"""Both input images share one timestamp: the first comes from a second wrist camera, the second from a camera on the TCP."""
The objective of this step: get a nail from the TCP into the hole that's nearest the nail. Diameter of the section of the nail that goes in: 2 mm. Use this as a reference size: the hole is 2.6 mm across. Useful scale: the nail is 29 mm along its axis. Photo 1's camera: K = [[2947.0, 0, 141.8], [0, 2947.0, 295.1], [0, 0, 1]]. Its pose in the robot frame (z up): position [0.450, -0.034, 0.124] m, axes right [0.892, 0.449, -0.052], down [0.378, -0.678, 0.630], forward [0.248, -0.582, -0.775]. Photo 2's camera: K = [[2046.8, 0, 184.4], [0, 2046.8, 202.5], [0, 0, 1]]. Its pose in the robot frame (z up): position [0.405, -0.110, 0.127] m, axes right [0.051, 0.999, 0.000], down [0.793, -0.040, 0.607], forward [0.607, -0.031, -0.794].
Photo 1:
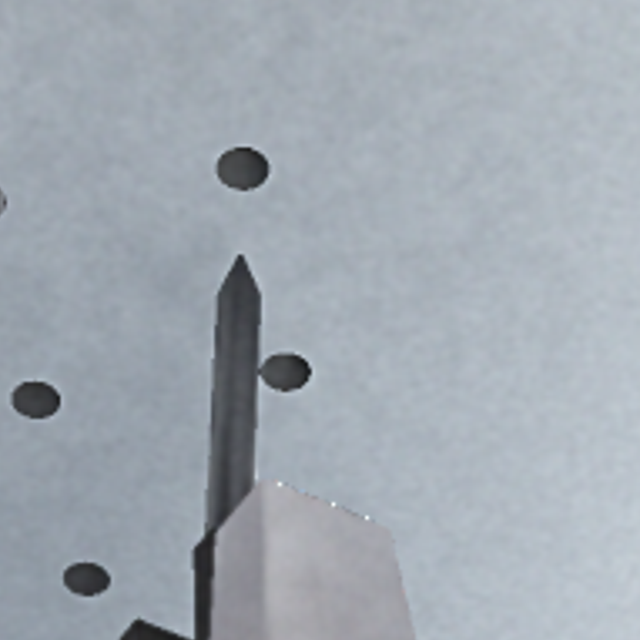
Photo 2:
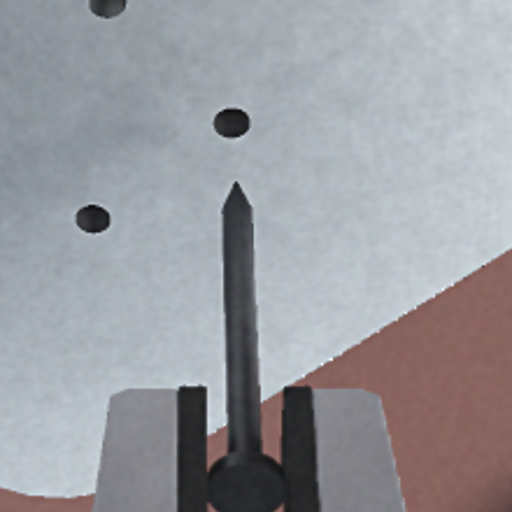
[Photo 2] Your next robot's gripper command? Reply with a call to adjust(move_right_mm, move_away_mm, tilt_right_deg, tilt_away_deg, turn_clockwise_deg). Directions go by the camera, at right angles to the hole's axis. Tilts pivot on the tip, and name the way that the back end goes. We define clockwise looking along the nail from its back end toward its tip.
adjust(-0.2, 0.0, 0, 0, 0)

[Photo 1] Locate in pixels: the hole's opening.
(242, 168)

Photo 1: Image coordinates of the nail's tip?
(240, 256)

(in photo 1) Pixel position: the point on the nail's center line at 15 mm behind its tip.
(231, 475)

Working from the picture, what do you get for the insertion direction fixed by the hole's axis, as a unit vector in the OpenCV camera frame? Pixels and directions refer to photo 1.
[0.05, -0.63, 0.77]

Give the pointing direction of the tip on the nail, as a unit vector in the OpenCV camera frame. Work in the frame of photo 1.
[0.05, -0.63, 0.77]

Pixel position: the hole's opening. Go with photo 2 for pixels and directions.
(231, 123)

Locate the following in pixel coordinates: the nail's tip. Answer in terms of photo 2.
(236, 183)

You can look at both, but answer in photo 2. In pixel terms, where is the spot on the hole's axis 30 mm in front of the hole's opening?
(241, 420)

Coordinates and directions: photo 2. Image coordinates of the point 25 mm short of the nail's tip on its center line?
(244, 444)

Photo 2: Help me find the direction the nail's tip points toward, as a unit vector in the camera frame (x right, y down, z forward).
[0.00, -0.61, 0.79]

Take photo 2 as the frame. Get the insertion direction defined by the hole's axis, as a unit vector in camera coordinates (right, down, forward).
[0.00, -0.61, 0.79]

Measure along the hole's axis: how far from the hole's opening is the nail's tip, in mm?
7.0 mm

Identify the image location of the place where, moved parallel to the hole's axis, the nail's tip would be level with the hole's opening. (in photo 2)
(234, 123)

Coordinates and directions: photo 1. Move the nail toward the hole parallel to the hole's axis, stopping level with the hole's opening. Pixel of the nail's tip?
(244, 166)
